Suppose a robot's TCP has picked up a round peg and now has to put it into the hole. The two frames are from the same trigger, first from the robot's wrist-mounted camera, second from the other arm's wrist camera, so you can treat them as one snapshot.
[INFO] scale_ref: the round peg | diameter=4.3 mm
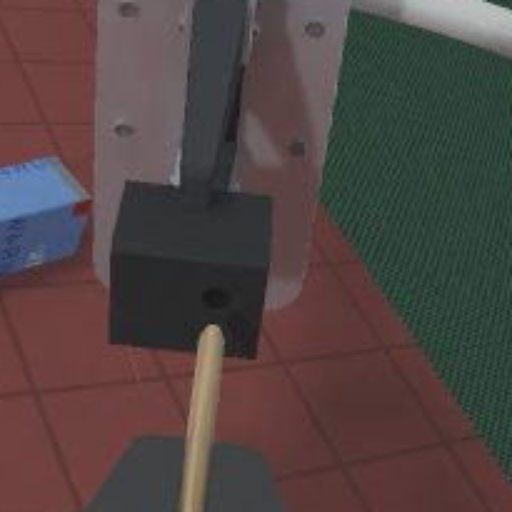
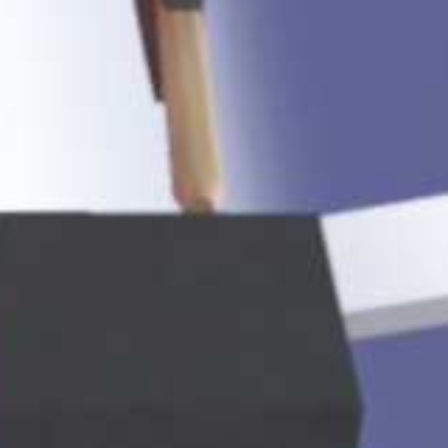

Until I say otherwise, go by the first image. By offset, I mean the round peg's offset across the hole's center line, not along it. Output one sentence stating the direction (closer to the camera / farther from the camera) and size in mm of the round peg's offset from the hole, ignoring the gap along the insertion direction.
The round peg is 1.8 mm closer to the camera.

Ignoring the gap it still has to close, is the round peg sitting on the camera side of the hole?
Yes

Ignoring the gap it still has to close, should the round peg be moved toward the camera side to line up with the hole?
No
